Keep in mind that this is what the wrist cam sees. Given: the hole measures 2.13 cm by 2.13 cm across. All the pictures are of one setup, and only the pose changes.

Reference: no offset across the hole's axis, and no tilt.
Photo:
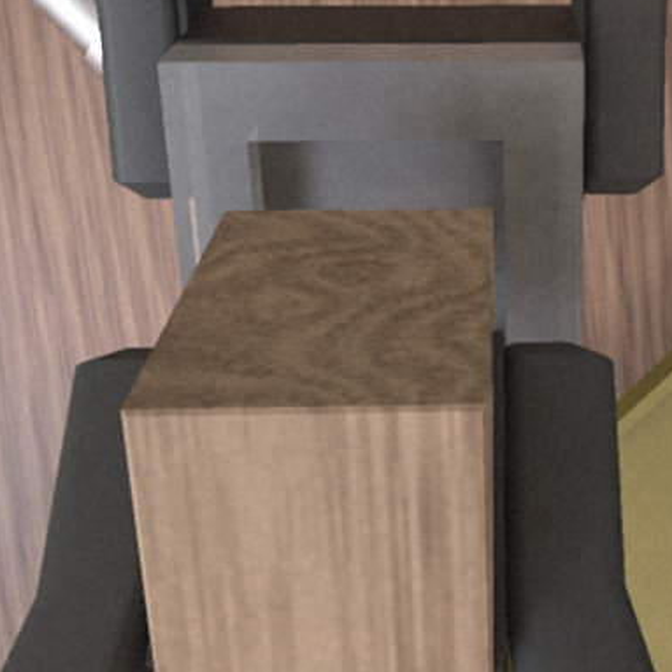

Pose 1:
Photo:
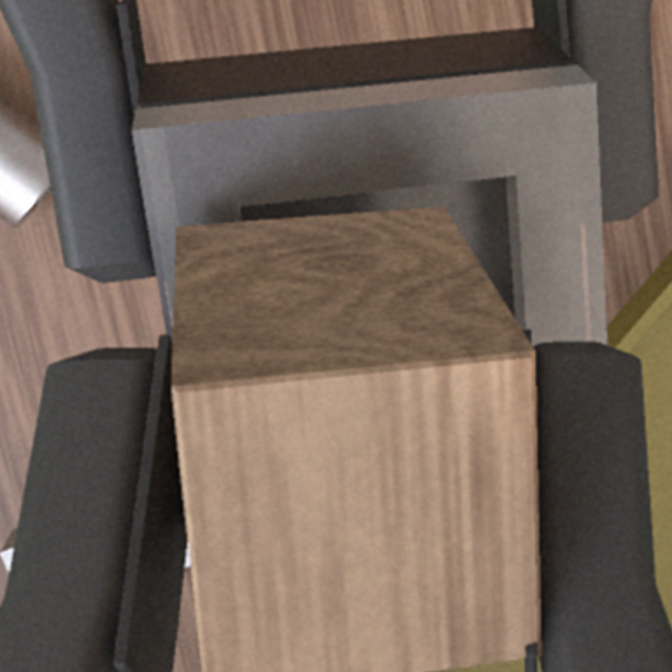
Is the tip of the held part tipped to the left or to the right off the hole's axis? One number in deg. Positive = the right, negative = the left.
-2

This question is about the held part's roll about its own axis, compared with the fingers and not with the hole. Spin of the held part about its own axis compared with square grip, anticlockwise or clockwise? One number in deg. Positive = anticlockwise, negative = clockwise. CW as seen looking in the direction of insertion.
1

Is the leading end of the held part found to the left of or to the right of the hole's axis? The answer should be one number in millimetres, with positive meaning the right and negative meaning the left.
-6

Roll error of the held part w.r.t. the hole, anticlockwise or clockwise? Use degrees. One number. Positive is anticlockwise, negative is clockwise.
-3
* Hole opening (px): (392,318)
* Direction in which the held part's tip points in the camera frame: [-0.24, -0.31, 0.92]
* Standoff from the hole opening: 2 mm

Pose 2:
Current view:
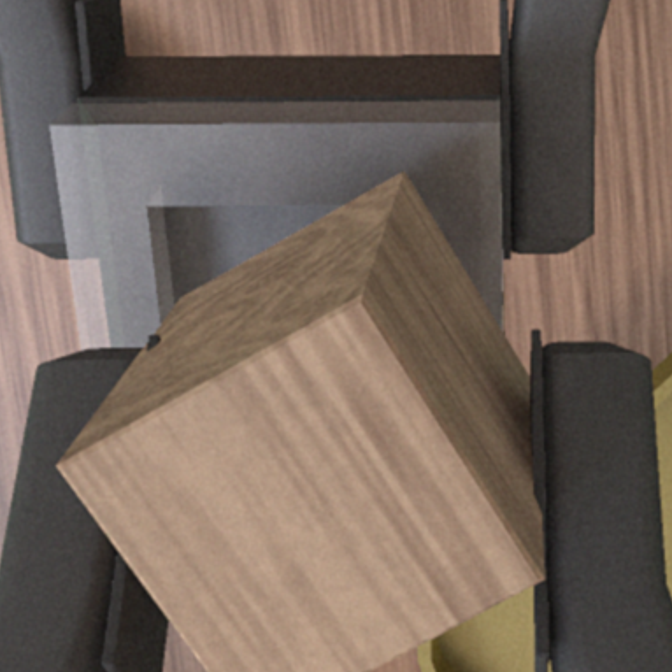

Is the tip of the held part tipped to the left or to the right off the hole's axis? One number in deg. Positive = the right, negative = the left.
2

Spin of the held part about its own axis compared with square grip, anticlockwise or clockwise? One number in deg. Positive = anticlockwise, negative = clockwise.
29

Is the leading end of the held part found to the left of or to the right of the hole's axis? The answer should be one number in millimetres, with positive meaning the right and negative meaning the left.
6

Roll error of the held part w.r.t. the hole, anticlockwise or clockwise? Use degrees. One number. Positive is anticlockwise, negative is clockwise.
29
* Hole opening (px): (291,327)
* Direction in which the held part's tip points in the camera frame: [-0.04, -0.29, 0.96]
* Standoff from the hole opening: 7 mm

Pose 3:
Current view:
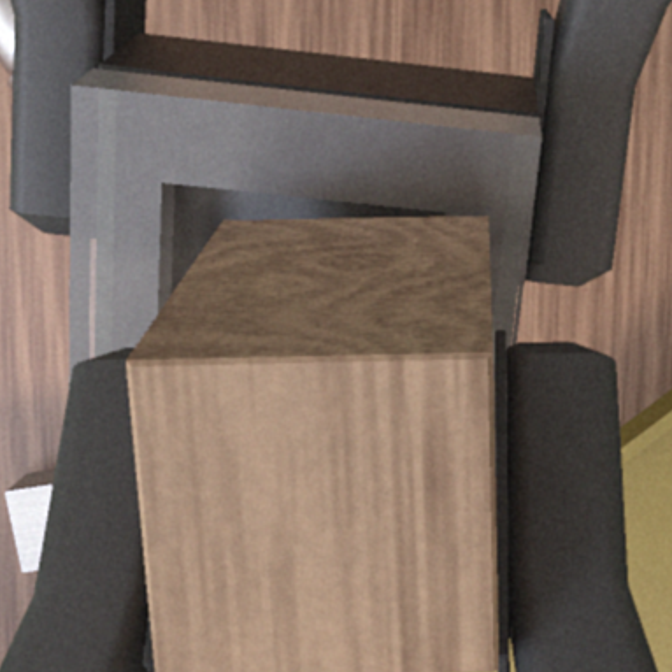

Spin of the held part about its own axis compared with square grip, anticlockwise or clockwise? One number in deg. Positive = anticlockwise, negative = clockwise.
0

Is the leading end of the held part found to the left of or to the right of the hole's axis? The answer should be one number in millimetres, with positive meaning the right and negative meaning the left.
5

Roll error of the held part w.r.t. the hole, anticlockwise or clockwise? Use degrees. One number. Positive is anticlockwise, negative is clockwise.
7
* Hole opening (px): (295,327)
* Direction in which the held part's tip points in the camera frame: [-0.07, -0.29, 0.96]
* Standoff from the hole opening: 2 mm

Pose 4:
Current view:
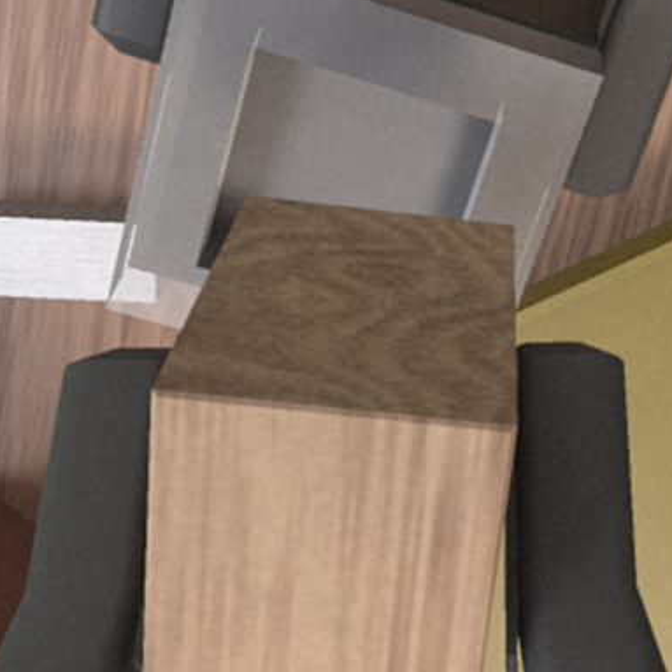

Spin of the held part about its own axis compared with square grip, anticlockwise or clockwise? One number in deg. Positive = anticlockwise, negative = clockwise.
-8

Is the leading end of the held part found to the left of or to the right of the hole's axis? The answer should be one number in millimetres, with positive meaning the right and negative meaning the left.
4

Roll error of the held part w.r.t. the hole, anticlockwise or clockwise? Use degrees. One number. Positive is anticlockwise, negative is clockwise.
11
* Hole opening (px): (345,196)
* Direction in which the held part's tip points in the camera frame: [-0.04, -0.39, 0.92]
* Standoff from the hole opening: 17 mm

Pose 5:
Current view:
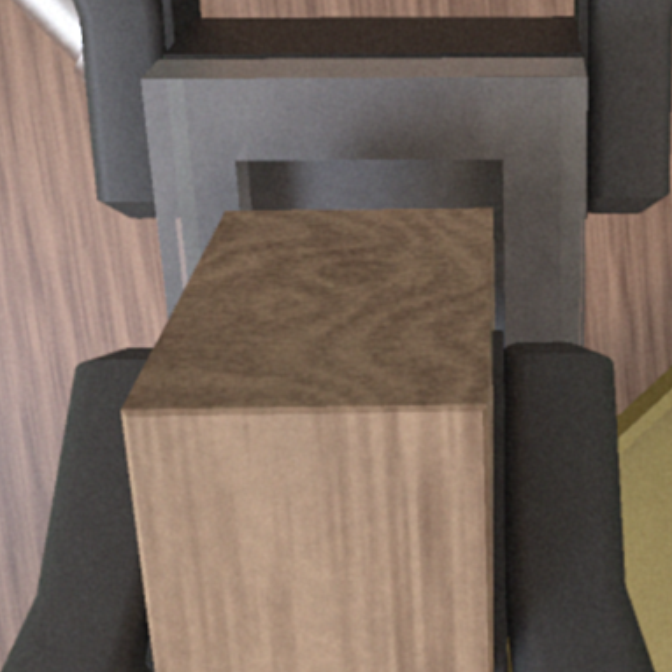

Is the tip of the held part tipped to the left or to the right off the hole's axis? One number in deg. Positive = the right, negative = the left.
0

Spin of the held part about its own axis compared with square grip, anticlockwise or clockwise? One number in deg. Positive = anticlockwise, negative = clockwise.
0

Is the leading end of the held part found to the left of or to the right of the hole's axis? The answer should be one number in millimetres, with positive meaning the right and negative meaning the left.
0

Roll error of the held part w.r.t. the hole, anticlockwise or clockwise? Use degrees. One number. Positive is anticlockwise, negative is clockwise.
0
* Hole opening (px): (375,282)
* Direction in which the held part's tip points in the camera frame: [-0.04, -0.39, 0.92]
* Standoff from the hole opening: 9 mm
